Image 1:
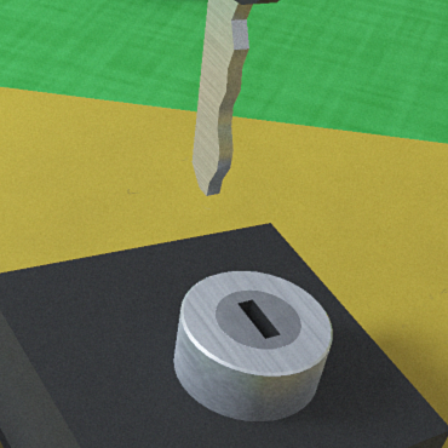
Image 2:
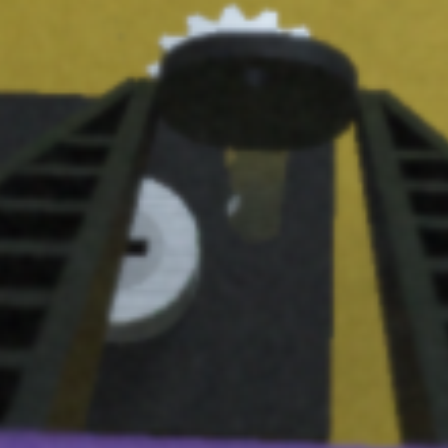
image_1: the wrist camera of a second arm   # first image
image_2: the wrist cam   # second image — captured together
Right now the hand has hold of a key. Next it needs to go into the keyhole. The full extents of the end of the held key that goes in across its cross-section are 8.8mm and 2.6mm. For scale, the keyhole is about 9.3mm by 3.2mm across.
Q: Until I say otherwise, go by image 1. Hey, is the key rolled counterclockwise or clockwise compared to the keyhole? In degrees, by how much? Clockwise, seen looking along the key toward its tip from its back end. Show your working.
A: Across its tip, its midline runs from x=202, y=191 to x=216, y=189
Matched to the keyhole, that would run from x=202, y=191 to x=216, y=189
So it's rolled about 0°
Answer: 0°

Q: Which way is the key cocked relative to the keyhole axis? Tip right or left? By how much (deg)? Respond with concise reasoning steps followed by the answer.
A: Tip at x=209, y=190
20 mm back along its center line: x=222, y=79
If it were straight, that would be at x=226, y=79
The difference has a component of 3.2 px left
At about 6.64 px/mm, that's 3.2 / 6.64 = 0.5 mm
Its back end leans asin(0.5 / 20) = 1° that way, so its tip points right
Answer: right, 1°

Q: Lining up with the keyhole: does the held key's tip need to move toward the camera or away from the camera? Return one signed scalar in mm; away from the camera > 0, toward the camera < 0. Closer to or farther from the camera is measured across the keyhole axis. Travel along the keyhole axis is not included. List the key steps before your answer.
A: Image 1: tip at x=209, y=190, keyhole at x=258, y=319
Image 2: tip at x=251, y=234, keyhole at x=119, y=246
Let g be the gap along the axis, d the offset away from image 1's camera, and s the offset to the right in image 1
s ≈ -12.2 mm
In image 1 it looks 19.4 mm out along the axis: 0.76 g + 0.65 d + 0.04 s = 19.4
In image 2 it looks -2.4 mm out along the axis: 0.36 g - 0.74 d - 0.57 s = -2.4
Solving: g = 10.8 mm, d = 17.9 mm
Answer: -17.9

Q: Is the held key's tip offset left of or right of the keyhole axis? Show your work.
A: Tip at x=209, y=190, keyhole at x=258, y=319
Gap along the axis ≈ 10.8 mm
Pushed straight in, it lands at x=201, y=241
Its miss has a component of 70.4 px left
Scale that way ≈ 5.77 px/mm
Offset = 70.4 / 5.77 = 12.2 mm
Answer: left
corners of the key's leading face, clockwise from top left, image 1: x=199, y=187, x=212, y=184, x=219, y=193, x=206, y=196
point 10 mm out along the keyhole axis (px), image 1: x=269, y=272
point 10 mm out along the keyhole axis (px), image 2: x=115, y=224
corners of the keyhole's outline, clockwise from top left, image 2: x=92, y=236, x=148, y=239, x=147, y=256, x=90, y=254
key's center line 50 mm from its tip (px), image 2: x=258, y=80
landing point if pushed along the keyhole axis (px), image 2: x=250, y=257
